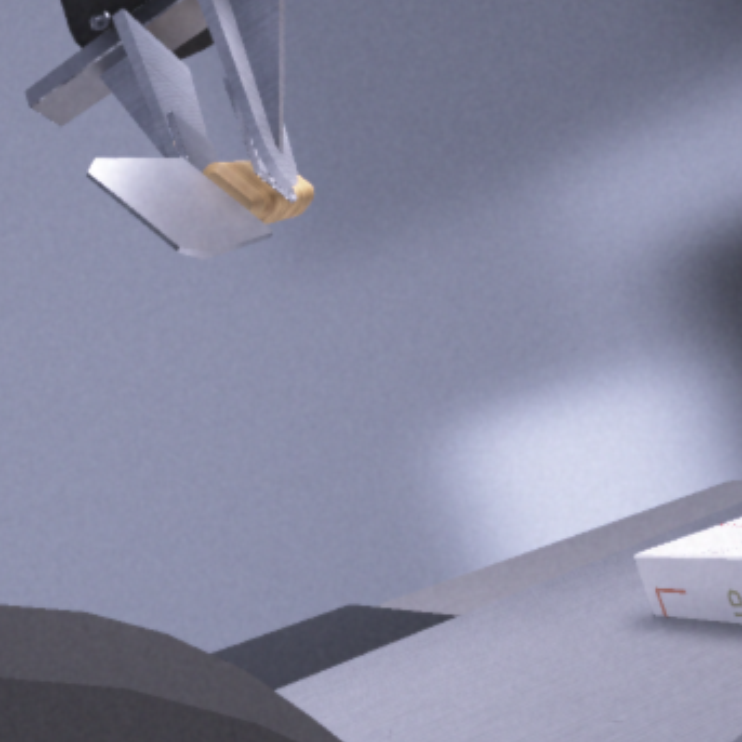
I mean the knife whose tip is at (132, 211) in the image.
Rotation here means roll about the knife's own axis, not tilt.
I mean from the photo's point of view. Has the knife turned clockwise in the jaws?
No
